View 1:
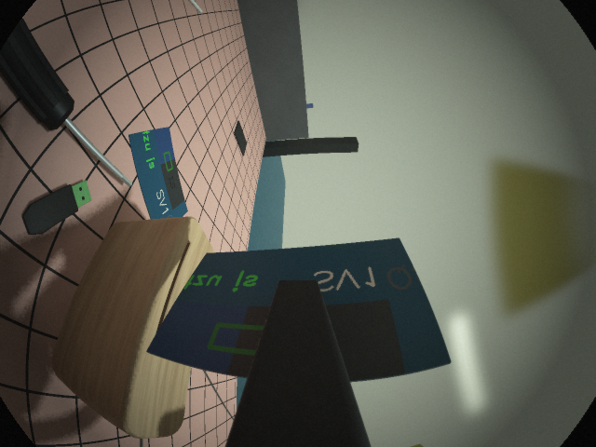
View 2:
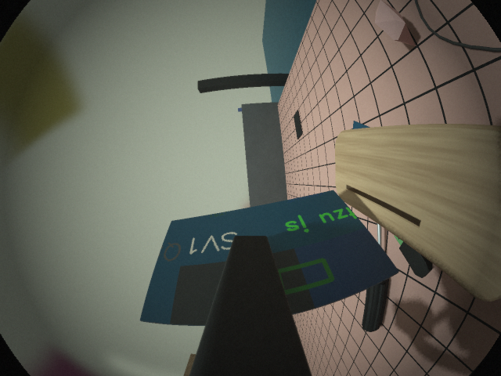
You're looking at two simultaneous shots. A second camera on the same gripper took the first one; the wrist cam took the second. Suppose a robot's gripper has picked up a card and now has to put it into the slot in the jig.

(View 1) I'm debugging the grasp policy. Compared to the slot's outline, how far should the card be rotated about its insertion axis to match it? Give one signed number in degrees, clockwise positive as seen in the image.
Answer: -16°
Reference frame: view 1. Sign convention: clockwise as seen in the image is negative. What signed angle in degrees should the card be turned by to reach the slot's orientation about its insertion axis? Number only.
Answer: 16
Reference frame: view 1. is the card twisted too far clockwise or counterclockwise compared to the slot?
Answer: clockwise
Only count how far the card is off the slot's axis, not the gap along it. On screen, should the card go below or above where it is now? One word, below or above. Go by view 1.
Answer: above
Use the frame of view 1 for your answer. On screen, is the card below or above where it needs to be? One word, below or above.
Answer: below
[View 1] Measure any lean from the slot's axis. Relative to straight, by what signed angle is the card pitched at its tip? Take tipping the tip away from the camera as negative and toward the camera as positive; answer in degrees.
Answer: -6°
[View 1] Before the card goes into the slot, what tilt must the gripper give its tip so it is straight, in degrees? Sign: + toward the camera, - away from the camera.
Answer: +6°
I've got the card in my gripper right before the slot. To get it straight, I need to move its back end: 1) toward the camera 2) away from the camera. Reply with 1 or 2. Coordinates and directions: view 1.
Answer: 2
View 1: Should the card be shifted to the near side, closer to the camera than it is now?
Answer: No
